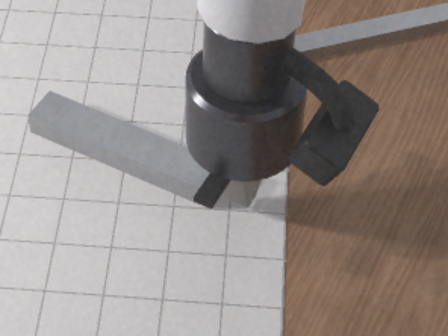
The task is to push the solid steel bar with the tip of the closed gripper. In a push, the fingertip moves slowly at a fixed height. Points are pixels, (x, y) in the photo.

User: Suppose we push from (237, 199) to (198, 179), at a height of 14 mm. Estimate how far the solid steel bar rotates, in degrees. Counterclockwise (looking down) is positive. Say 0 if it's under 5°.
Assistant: 0

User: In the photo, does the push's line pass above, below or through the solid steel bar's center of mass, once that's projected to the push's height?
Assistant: Through it

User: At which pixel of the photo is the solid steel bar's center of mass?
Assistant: (126, 147)

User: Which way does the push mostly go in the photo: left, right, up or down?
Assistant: left
